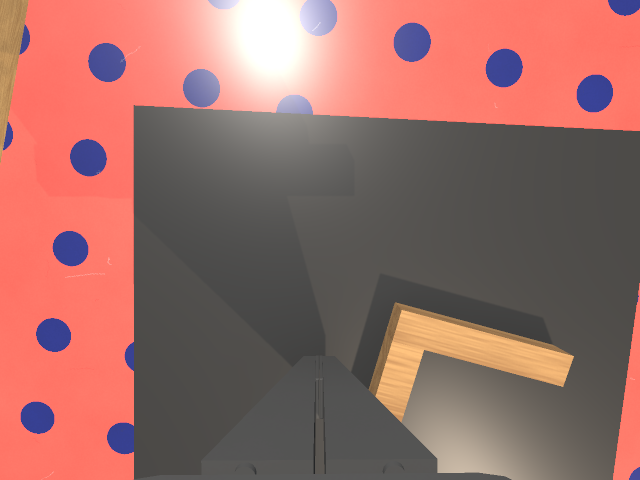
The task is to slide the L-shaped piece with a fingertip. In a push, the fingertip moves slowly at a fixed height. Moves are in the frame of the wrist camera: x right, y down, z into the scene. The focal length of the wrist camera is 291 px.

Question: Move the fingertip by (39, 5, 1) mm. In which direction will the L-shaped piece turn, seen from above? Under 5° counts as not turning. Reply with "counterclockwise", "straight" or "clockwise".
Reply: counterclockwise

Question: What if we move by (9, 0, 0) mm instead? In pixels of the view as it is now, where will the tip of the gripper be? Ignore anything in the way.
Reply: (337, 372)

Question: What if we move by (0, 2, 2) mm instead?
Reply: (319, 375)
